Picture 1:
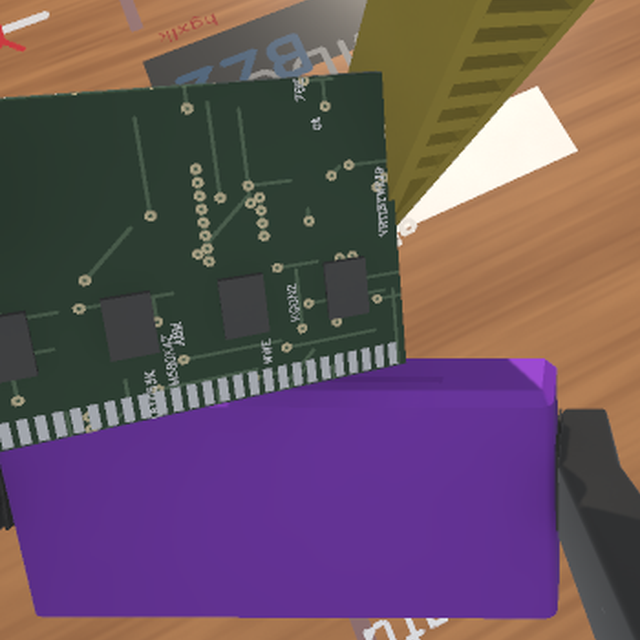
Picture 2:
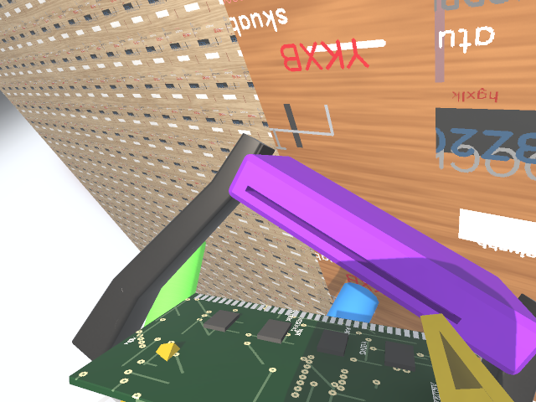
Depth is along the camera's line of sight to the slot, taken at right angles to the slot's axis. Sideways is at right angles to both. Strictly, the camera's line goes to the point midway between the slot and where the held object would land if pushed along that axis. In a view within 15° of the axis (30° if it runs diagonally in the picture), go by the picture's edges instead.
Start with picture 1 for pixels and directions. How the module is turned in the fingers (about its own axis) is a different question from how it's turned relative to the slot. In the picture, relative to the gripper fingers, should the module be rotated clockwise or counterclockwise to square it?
It should be rotated counterclockwise.
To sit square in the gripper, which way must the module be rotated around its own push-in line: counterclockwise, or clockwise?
It must be rotated counterclockwise, by 17 degrees.
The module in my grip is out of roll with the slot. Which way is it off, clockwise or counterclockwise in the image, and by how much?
Counterclockwise, by 28°.
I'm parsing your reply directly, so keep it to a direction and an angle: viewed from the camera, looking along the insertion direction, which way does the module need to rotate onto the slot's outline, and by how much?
clockwise 28°
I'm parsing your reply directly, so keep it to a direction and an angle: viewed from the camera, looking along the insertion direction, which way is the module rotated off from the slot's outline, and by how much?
counterclockwise 28°
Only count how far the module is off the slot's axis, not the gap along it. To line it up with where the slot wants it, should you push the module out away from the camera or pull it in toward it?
Push out
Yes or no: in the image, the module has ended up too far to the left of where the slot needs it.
Yes
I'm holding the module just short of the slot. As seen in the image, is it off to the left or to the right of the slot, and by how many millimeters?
To the left, 9.8 mm
